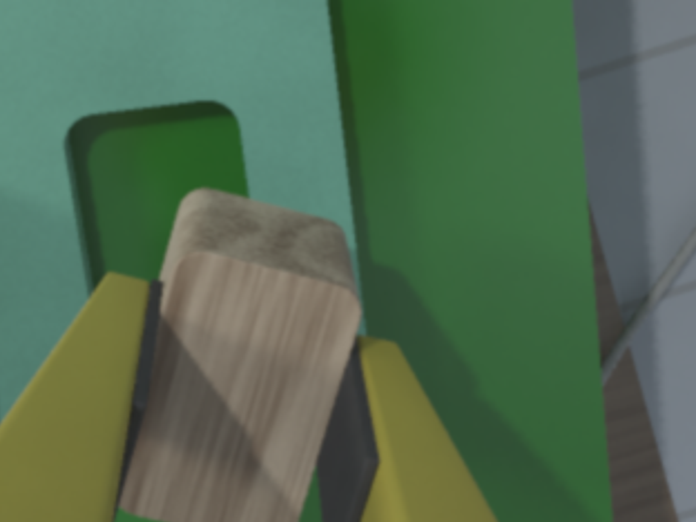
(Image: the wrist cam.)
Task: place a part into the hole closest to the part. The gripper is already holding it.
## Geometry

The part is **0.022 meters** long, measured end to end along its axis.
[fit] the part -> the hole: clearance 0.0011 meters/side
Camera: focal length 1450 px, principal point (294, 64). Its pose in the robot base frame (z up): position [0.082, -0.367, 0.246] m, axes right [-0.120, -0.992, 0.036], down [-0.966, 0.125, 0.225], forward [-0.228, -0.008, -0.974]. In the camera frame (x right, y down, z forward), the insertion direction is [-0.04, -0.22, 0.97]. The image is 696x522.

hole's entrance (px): (165, 229)
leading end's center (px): (236, 322)
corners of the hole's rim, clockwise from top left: (58, 118), (235, 95), (268, 336), (98, 358)
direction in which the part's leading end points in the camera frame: [-0.04, -0.22, 0.97]
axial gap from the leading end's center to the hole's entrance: 16.4 mm
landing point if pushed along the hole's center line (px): (236, 274)
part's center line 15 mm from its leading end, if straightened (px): (235, 374)
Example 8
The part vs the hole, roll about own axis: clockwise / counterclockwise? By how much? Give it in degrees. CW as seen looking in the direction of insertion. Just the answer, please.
23° clockwise
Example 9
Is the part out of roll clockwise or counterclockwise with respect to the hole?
clockwise
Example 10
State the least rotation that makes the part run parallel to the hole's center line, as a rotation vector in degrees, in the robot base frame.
[0, 0, 0]
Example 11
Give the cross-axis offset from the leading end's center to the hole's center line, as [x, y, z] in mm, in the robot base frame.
[7.6, 8.6, 0.0]
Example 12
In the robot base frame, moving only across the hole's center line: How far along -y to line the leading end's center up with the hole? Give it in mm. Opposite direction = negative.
-8.6
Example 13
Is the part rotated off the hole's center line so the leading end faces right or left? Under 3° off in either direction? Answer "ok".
ok
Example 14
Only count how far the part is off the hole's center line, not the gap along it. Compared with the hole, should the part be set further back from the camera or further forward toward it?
Further forward
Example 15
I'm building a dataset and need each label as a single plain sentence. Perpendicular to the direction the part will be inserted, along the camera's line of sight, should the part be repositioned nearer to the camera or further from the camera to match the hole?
It should be repositioned nearer to the camera.
